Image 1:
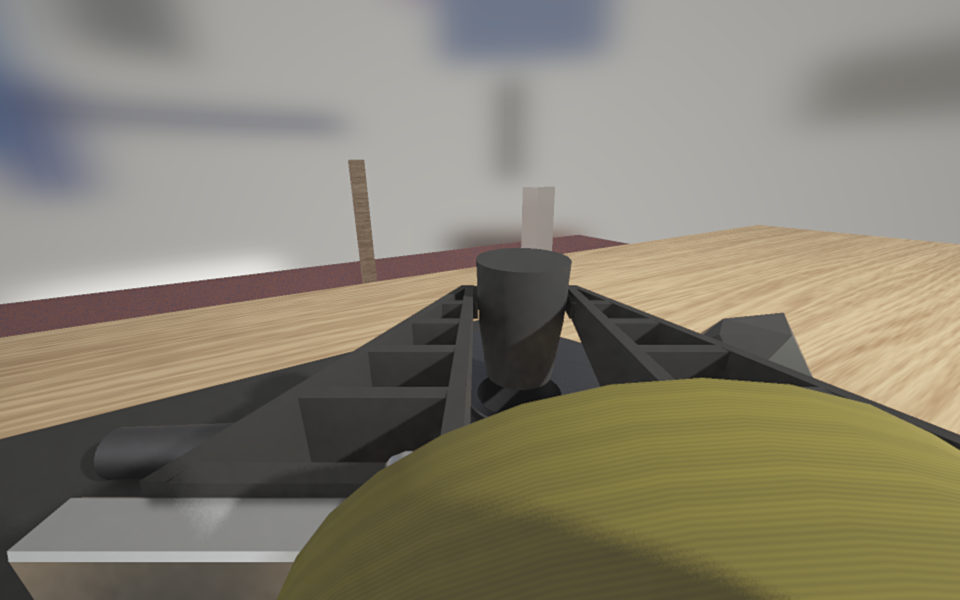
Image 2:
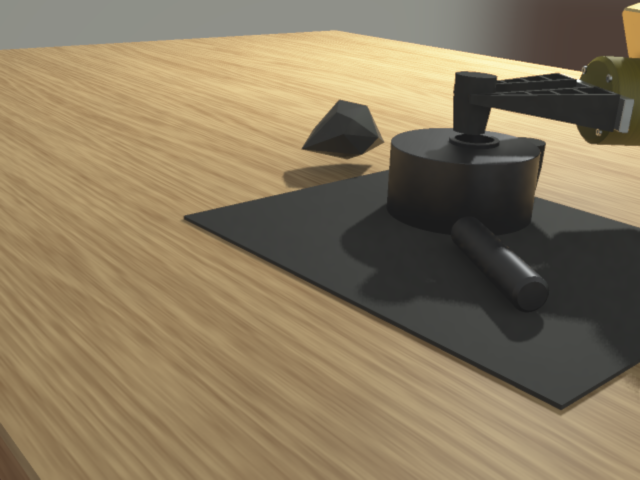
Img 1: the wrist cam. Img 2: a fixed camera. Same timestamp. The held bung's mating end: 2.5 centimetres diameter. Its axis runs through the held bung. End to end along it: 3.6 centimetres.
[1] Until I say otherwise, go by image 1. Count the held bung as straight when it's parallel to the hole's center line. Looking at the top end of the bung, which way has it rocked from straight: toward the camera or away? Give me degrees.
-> Toward the camera, 2°
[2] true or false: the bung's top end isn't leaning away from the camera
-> true
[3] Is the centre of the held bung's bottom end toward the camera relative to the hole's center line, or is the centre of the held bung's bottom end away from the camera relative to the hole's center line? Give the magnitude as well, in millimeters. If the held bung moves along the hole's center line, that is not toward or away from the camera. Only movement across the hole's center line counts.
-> Away, 4.2 mm
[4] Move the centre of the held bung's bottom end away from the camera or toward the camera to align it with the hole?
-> Toward
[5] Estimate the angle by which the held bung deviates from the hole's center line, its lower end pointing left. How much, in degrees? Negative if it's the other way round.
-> +1
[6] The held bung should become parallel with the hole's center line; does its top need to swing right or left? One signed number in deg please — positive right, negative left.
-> -1
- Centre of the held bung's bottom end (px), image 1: (518, 370)
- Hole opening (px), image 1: (519, 391)
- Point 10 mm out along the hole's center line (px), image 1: (519, 362)
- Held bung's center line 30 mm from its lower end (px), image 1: (522, 279)
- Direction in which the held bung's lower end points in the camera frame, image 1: [0.00, 0.93, 0.36]
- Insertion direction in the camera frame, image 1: [0.01, 0.95, 0.32]
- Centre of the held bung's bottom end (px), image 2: (468, 131)
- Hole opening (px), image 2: (474, 138)
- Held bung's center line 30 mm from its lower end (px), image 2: (475, 84)
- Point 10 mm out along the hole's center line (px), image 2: (475, 123)
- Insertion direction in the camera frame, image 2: [-0.03, 0.93, 0.36]
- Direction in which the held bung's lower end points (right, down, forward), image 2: [-0.07, 0.94, 0.34]
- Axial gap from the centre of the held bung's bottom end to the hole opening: 4.8 mm
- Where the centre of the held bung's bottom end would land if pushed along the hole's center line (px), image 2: (468, 138)
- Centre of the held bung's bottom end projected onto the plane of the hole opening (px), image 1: (518, 384)
